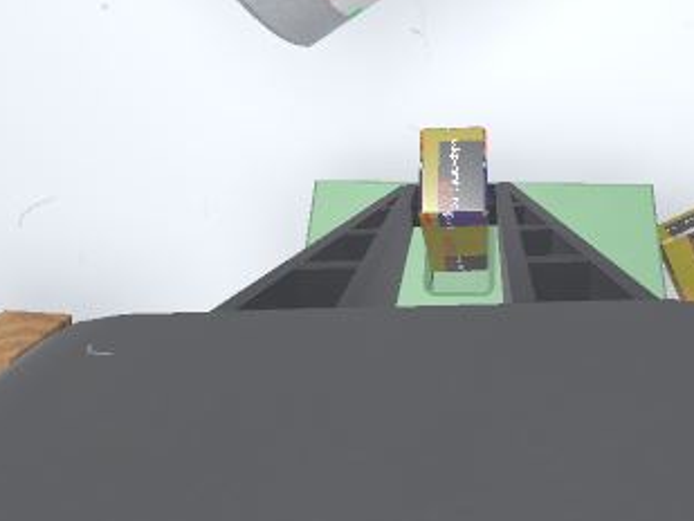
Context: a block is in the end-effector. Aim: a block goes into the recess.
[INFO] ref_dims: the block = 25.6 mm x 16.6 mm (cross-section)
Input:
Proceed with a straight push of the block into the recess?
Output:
Yes. It's lined up and straight, so push it straight in.

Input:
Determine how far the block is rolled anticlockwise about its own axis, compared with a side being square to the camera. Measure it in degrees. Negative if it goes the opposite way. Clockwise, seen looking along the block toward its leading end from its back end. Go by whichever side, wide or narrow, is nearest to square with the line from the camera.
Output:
-4.4

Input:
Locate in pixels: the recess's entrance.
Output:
[460, 249]

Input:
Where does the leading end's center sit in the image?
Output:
[458, 232]

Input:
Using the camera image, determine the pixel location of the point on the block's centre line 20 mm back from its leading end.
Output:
[455, 198]

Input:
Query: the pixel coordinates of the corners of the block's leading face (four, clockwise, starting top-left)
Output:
[434, 197], [483, 196], [485, 269], [433, 270]

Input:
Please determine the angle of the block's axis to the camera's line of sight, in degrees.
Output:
26.2

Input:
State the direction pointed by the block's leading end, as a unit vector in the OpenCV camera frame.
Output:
[0.00, 0.47, 0.88]

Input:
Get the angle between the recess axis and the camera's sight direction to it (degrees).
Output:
23.7

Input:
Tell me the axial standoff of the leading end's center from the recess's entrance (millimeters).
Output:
13

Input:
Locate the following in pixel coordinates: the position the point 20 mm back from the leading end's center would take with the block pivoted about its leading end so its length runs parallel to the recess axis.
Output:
[456, 200]

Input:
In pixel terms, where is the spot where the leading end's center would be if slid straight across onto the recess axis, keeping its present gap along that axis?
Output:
[458, 231]

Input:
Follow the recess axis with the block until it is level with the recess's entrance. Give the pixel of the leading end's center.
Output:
[460, 250]

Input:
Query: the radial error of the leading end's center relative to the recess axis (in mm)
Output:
0
